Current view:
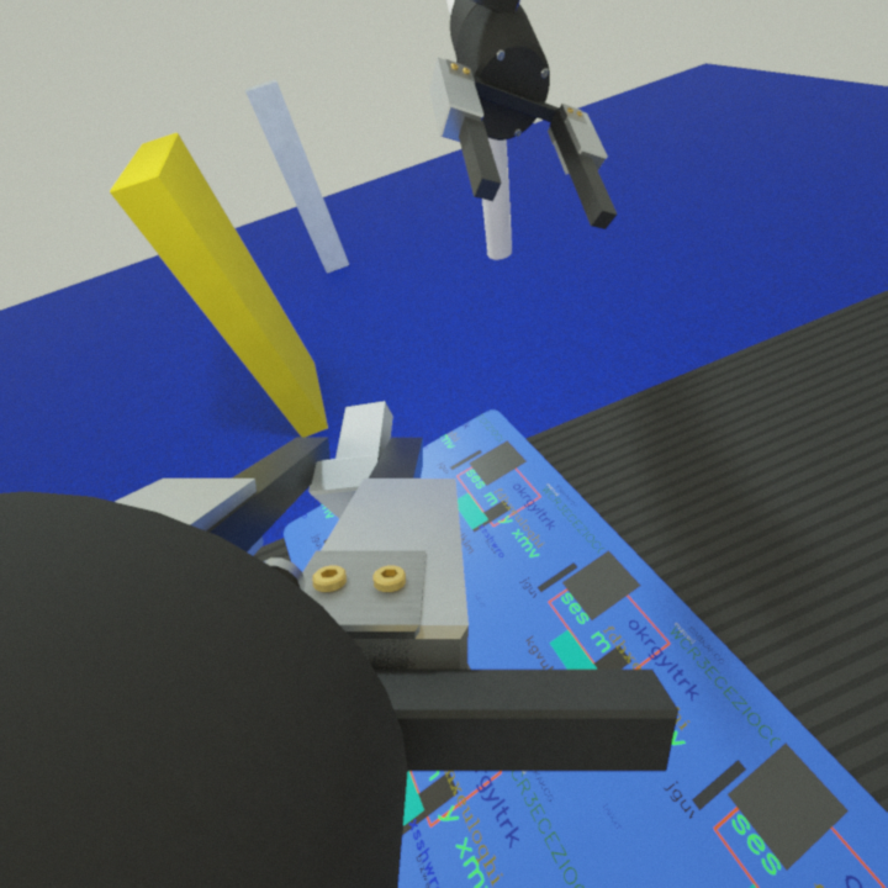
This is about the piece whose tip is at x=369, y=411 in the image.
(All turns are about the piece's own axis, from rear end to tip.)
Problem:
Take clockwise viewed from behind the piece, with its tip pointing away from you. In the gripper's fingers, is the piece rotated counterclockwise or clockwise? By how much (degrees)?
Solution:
13 deg counterclockwise
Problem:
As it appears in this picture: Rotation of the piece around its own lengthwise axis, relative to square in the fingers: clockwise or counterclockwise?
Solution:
Counterclockwise
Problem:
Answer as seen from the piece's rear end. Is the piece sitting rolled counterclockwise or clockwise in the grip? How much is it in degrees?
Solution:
13 deg counterclockwise
